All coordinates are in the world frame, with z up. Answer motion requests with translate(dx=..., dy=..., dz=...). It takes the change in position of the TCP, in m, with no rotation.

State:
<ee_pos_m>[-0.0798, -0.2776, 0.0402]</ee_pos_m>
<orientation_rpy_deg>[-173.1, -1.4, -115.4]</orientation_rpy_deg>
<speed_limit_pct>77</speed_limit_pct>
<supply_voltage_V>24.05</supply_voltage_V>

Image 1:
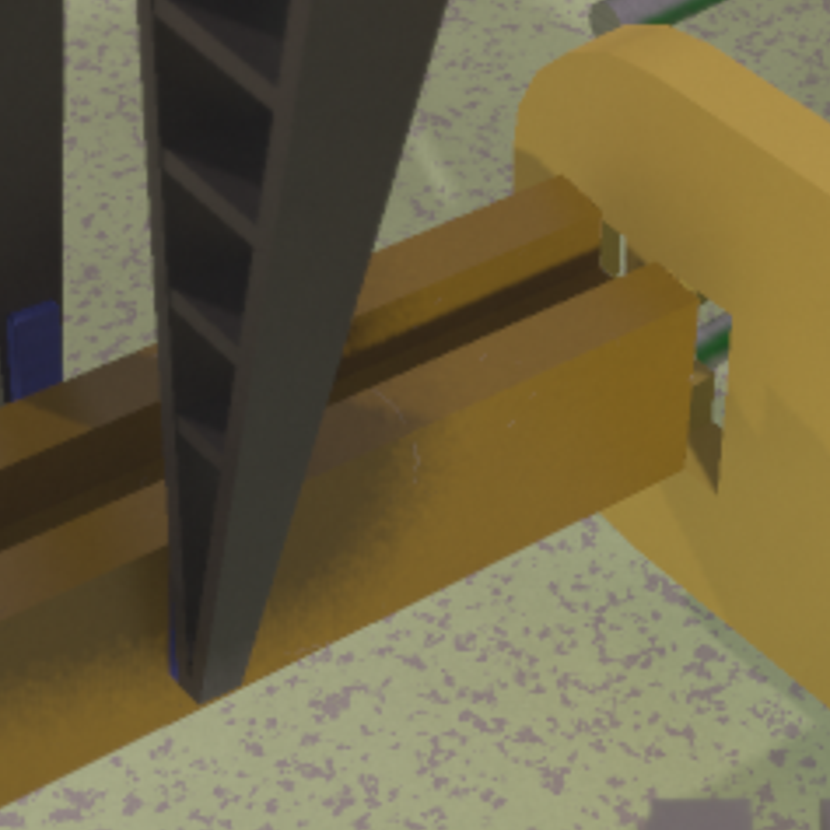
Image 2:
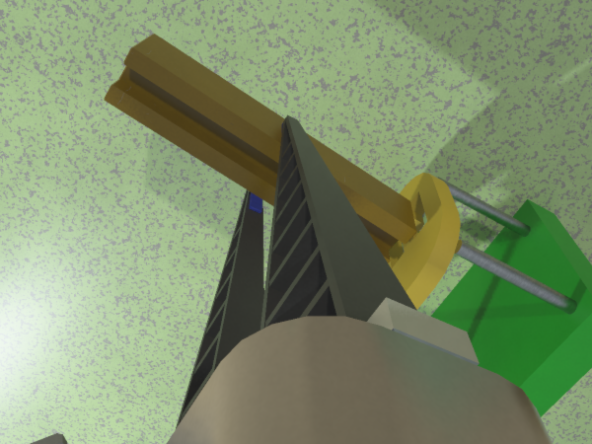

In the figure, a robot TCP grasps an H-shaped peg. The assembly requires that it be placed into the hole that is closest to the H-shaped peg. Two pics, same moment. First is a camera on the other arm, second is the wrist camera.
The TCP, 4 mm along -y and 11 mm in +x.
translate(dx=0.0110, dy=-0.0040, dz=0.0000)

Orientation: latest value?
[-173.1, -1.4, -115.4]
